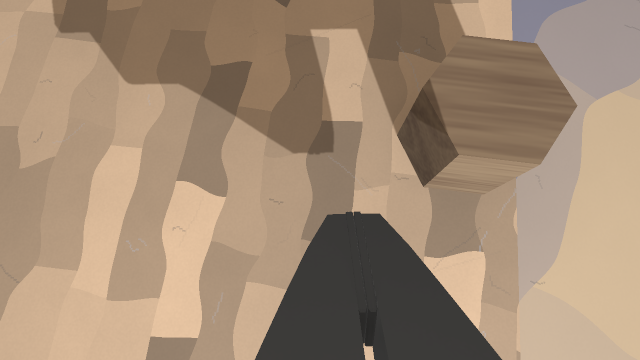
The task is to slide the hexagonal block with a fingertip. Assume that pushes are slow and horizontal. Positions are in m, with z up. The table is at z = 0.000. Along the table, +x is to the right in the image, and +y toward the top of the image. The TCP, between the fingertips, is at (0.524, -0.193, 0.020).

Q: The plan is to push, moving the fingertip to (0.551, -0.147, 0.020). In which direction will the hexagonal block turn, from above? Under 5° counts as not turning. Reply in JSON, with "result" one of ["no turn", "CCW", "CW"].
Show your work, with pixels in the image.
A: The push goes from (352, 228) to (437, 78).
In the image, it goes mostly up.
The center of mass is at (474, 122). Projected to the push's height, it's at (479, 117).
The push's line passes left of the center of mass.
Pushing up, left of the center of mass, turns it clockwise.
Answer: {"result": "CW"}
